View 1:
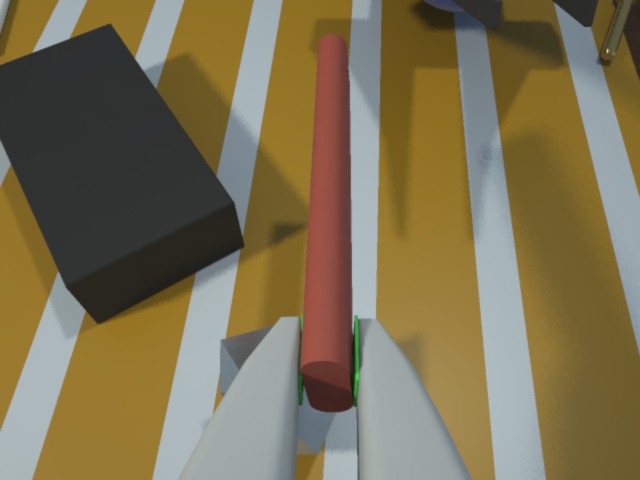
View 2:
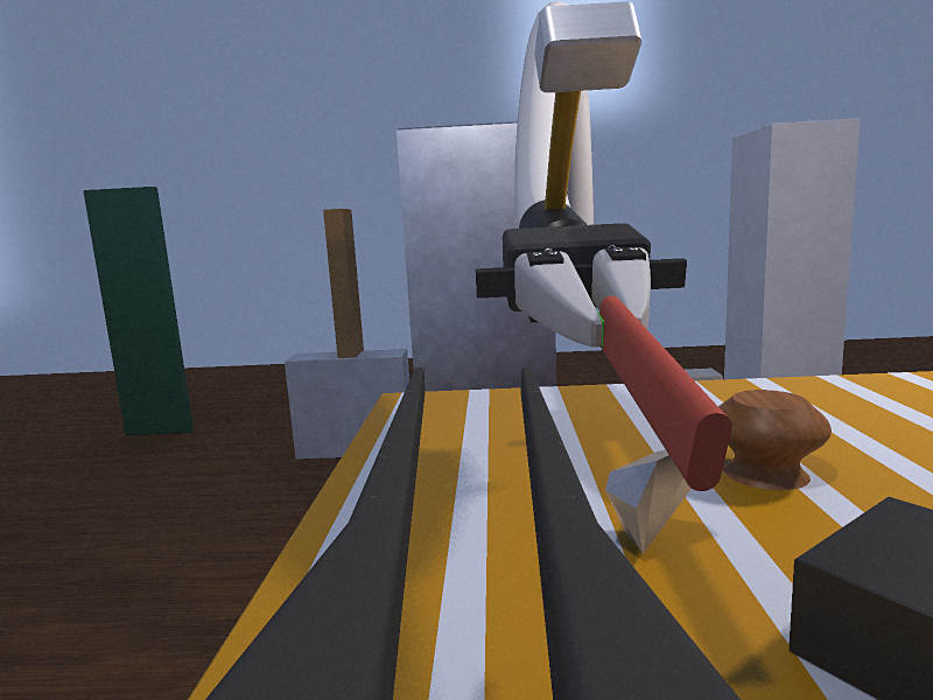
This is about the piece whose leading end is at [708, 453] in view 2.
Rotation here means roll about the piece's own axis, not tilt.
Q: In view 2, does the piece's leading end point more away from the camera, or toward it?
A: toward
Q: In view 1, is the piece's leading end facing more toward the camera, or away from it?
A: away
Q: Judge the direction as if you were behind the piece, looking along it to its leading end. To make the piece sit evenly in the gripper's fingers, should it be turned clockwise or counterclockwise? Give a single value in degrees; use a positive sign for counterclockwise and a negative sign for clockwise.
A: -6
